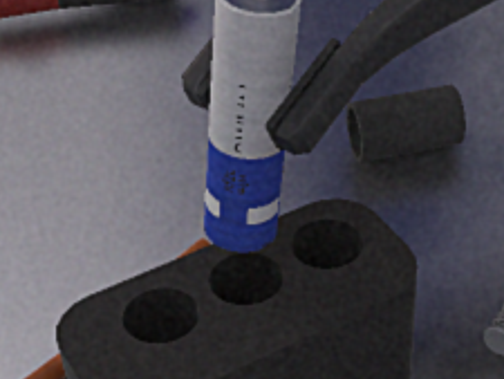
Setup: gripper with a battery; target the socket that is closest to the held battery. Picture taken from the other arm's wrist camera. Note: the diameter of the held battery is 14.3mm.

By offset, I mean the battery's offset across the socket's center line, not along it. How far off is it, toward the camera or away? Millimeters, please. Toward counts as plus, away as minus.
-3 mm
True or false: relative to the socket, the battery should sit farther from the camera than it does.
False
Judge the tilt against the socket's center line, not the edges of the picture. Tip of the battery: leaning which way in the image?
Left
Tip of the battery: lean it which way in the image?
Right
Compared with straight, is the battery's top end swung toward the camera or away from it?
The top end is swung away from the camera.
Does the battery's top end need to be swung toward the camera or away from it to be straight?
The top end needs to be swung toward the camera.
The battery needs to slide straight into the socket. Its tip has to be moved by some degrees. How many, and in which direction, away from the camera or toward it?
4 degrees, away from the camera.
